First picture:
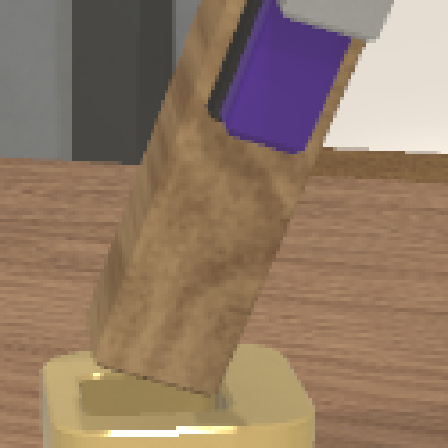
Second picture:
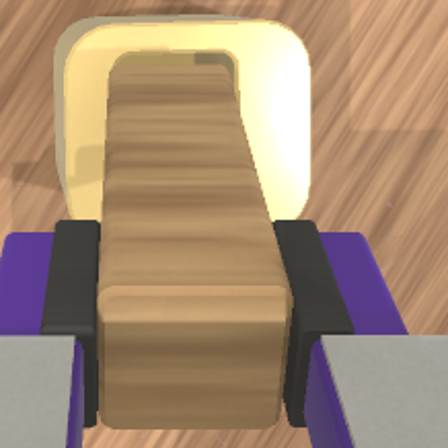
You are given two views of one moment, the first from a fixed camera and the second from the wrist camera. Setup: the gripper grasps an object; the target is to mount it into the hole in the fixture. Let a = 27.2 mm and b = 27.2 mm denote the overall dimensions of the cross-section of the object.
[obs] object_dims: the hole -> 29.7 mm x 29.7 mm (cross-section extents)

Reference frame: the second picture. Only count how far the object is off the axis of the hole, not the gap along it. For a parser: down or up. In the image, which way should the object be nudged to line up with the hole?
down
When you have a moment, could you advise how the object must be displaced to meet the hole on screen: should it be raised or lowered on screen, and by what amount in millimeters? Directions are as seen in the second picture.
Lowered, 1.2 mm
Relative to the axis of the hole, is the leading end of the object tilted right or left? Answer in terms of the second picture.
Right
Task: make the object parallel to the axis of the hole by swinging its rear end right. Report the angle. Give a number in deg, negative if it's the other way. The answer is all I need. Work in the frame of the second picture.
+8
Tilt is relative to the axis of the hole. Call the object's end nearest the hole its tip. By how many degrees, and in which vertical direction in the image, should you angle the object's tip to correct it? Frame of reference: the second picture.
19° down
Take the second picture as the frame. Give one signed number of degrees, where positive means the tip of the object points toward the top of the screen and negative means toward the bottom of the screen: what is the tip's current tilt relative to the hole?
19
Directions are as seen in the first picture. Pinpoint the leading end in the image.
(149, 355)
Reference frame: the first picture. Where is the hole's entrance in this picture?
(152, 391)
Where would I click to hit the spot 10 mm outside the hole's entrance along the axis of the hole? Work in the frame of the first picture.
(153, 344)
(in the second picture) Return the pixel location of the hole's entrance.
(177, 114)
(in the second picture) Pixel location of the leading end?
(167, 116)
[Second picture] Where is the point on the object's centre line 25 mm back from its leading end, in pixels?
(173, 175)
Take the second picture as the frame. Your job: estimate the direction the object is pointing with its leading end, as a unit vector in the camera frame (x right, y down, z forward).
[-0.01, -0.39, 0.92]
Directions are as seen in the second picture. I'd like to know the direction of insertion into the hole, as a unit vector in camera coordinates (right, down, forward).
[-0.16, -0.07, 0.98]
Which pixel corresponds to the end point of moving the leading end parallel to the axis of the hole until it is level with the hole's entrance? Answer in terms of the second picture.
(160, 110)
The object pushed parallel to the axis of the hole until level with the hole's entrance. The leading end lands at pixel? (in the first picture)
(148, 397)
